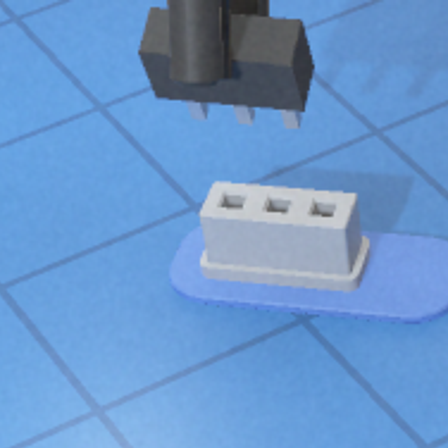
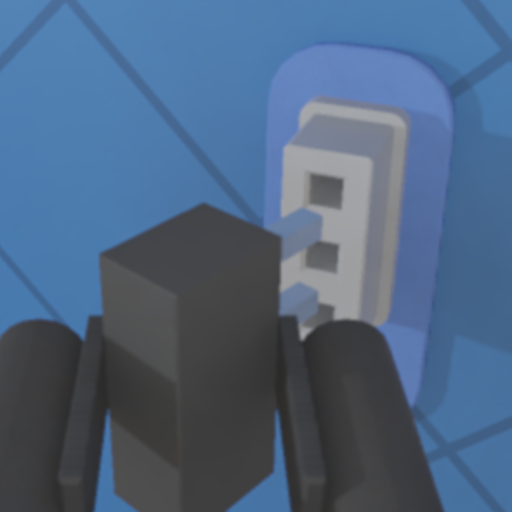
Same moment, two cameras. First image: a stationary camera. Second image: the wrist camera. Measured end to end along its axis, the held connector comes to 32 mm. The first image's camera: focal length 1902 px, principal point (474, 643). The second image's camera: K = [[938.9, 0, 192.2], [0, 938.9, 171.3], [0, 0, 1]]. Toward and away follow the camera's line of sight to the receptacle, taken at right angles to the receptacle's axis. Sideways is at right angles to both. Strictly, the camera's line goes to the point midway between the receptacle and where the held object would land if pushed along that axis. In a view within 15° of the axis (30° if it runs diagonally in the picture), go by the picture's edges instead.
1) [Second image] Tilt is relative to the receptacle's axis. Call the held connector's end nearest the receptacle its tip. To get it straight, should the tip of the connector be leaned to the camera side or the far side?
Lean it 9° to the far side.

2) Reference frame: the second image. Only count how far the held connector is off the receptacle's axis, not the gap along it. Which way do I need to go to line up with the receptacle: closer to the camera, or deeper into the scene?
Deeper into the scene.

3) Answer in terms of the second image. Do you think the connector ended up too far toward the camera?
Yes

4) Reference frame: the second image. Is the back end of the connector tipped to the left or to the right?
left

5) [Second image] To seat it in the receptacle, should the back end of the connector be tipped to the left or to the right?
right

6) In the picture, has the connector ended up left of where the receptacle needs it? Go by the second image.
No
